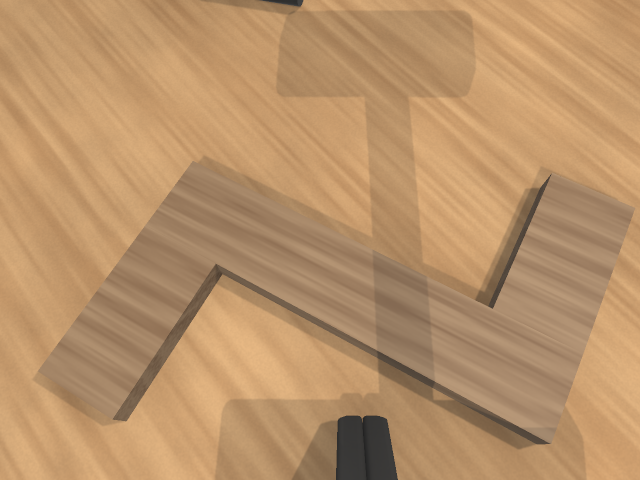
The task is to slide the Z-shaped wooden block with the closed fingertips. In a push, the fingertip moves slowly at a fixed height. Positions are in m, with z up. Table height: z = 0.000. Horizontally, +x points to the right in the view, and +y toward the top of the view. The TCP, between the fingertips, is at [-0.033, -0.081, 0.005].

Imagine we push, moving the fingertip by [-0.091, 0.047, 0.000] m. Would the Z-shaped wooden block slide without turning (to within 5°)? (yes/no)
no
